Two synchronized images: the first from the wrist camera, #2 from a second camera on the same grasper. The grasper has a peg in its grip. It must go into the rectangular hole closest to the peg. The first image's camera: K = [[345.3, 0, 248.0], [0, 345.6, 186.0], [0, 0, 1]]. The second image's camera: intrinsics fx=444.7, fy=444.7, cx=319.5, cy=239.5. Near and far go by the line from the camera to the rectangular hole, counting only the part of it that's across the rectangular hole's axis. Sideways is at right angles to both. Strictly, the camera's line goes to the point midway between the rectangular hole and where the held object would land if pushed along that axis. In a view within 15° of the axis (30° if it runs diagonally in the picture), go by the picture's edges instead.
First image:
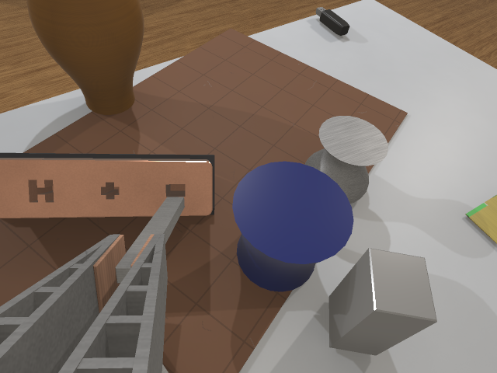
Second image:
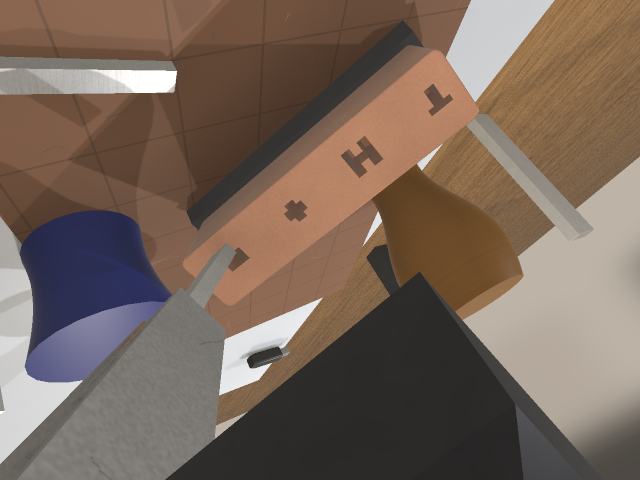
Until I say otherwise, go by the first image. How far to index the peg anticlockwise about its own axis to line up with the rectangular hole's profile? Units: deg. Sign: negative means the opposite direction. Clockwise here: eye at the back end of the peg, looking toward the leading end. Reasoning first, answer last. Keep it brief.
Across its leading end, its midline runs from [167, 201] to [184, 201]
Matched to the rectangular hole, that would run from [167, 201] to [184, 202]
So it's rolled about 1° anticlockwise
Final answer: -1
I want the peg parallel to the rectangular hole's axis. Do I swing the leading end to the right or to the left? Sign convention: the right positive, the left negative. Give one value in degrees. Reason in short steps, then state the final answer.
Leading end at [176, 201]
30 mm back along its center line: [163, 222]
If it were straight, that would be at [170, 212]
The difference has a component of 8.3 px to the left
At about 2.39 px/mm, that's 8.3 / 2.39 = 3.5 mm
Its back end leans asin(3.5 / 30) = 7° that way, so its leading end points to the right
Final answer: -7
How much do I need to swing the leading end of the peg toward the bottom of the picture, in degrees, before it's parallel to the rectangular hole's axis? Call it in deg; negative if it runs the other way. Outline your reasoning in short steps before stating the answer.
Leading end at [176, 201]
30 mm back along its center line: [163, 222]
If it were straight, that would be at [170, 212]
The difference has a component of 10.7 px toward the bottom of the picture
At about 2.31 px/mm, that's 10.7 / 2.31 = 4.6 mm
Its back end leans asin(4.6 / 30) = 9° that way, so its leading end points toward the top of the picture
Final answer: 9
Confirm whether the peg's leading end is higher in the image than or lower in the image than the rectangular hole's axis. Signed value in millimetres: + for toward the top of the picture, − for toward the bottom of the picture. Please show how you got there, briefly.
Leading end at [176, 201], rectangular hole at [175, 190]
Gap along the axis ≈ 2.9 mm
Pushed straight in, it lands at [176, 201]
Its miss has a component of 10.5 px toward the bottom of the picture
Scale that way ≈ 1.91 px/mm
Offset = 10.5 / 1.91 = 5.5 mm
Final answer: -5.5
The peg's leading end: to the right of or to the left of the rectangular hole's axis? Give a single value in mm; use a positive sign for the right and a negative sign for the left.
0.3
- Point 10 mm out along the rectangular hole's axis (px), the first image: [174, 192]
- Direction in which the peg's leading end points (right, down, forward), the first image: [-0.02, -0.26, 0.97]
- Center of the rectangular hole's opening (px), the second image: [235, 259]
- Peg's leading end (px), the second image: [224, 254]
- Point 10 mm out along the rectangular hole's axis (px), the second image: [231, 271]
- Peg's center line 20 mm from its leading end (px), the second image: [213, 270]
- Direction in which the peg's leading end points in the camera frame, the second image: [-0.02, -0.26, 0.97]
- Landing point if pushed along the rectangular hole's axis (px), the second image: [225, 250]
